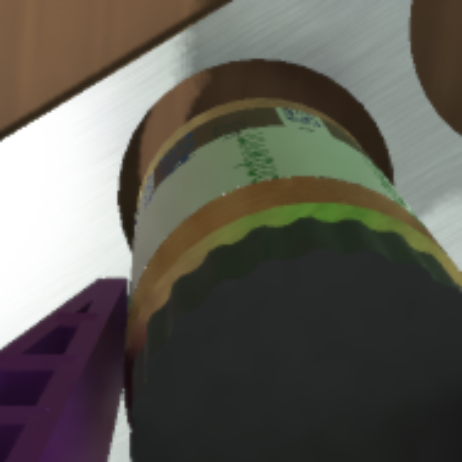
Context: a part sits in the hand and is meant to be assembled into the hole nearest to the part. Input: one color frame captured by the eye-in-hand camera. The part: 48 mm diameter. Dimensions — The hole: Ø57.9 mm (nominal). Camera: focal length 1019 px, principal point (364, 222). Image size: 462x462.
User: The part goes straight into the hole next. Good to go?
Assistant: Yes. It's lined up and straight, so guide it straight in.

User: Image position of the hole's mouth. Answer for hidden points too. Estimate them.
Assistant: (259, 197)

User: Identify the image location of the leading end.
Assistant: (260, 216)

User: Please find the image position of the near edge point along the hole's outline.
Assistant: (217, 65)

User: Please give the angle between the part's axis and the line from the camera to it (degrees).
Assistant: 18

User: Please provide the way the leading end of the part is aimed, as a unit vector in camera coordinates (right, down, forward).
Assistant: [-0.19, -0.30, 0.94]

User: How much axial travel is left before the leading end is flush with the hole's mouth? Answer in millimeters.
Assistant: 13 mm

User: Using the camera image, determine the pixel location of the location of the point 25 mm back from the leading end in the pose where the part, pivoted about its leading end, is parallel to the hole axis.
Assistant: (273, 258)

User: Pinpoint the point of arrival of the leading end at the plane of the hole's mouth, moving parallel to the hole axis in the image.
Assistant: (255, 198)
